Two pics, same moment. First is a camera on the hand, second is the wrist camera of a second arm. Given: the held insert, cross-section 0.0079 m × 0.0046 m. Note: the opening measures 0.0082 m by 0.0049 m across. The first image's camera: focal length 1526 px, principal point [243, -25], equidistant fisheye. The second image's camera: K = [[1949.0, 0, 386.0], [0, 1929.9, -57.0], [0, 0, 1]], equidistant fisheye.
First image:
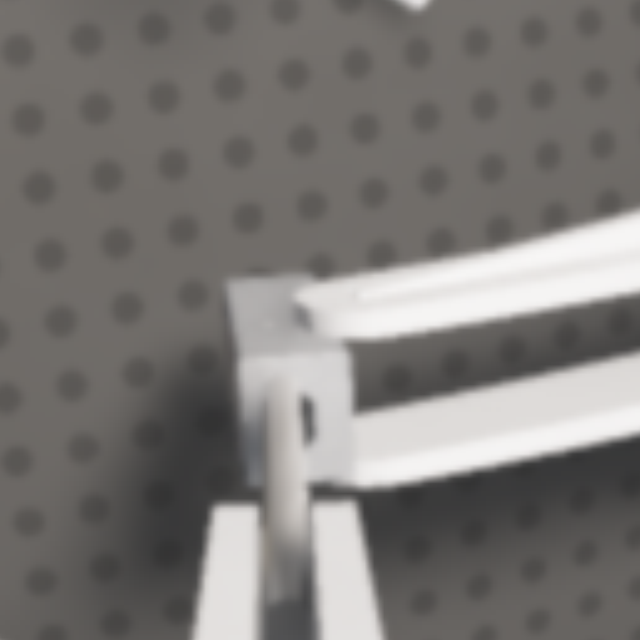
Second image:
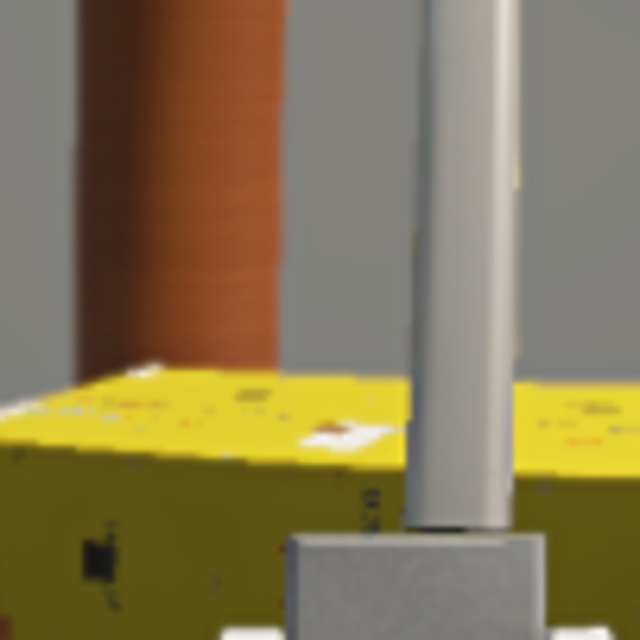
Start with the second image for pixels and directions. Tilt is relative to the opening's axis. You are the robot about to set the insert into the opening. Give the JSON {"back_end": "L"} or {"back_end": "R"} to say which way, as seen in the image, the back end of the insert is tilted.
{"back_end": "R"}

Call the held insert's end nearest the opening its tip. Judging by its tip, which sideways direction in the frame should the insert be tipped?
Right

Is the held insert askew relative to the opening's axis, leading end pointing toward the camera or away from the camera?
Toward

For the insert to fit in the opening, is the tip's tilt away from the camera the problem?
No

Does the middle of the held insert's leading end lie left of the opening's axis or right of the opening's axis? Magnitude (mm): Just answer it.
Right, 3.0 mm

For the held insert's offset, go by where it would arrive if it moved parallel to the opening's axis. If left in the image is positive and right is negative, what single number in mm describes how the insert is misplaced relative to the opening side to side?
-3.0 mm
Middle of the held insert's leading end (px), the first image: [282, 402]
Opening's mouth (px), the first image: [297, 421]
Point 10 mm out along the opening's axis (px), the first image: [304, 446]
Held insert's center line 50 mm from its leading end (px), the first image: [285, 537]
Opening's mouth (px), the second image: [416, 536]
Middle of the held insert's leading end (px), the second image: [456, 530]
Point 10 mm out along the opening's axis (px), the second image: [416, 402]
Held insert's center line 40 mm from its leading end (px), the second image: [470, 26]
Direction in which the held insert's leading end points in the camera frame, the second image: [-0.04, 0.93, -0.37]
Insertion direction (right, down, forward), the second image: [0.00, 0.95, -0.30]
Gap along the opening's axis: 0.4 mm
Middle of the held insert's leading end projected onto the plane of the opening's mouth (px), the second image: [456, 535]
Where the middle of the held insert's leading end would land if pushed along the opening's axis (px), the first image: [282, 401]

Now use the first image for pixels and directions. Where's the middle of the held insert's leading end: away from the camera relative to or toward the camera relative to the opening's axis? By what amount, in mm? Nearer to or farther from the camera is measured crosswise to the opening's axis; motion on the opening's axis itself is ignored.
Toward, 3.3 mm

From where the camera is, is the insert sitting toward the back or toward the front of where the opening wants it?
front

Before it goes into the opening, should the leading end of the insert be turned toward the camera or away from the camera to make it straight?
toward
